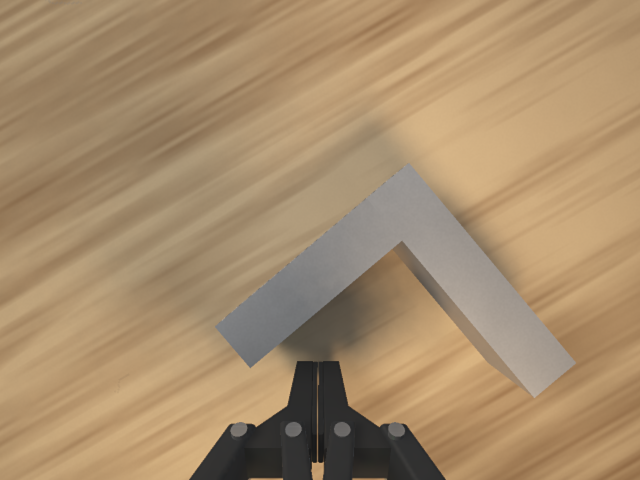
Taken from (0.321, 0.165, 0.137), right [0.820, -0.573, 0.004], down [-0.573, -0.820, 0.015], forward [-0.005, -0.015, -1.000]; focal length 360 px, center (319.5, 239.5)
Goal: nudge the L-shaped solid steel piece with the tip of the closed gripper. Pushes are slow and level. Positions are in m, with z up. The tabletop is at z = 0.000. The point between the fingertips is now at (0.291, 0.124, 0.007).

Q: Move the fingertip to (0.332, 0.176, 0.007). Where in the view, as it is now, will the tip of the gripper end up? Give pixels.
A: (327, 191)

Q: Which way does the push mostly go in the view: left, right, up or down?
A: up

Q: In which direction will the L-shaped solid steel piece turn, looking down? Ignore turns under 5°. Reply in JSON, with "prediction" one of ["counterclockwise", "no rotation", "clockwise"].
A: {"prediction": "clockwise"}

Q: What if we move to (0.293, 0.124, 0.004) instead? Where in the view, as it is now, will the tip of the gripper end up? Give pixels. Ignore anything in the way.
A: (321, 369)

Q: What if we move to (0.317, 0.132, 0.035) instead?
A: (377, 339)
